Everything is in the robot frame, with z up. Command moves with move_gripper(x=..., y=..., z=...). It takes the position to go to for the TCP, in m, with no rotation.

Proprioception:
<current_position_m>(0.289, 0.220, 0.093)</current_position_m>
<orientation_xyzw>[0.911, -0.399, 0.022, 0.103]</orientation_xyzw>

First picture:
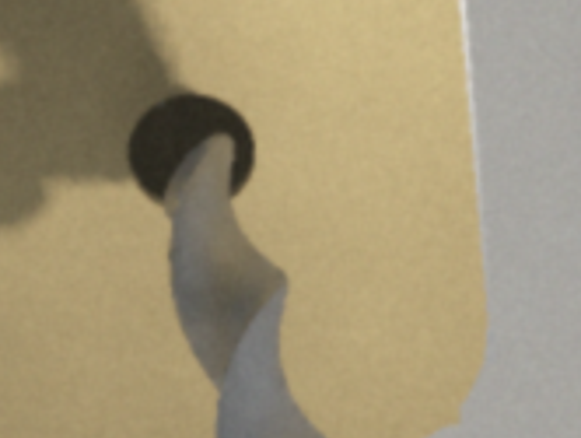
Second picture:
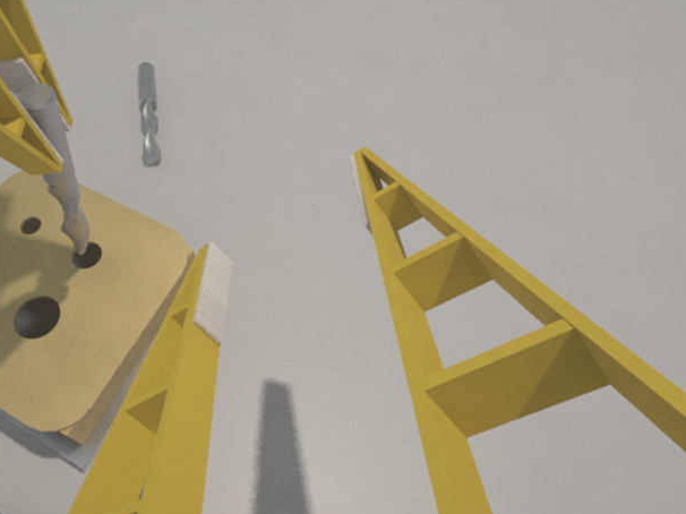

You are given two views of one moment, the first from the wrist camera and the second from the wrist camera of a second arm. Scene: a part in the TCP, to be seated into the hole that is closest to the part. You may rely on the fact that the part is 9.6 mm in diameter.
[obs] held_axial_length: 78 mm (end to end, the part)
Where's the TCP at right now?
(0.289, 0.220, 0.093)

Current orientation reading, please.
[0.911, -0.399, 0.022, 0.103]

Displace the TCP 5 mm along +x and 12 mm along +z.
move_gripper(x=0.294, y=0.220, z=0.105)
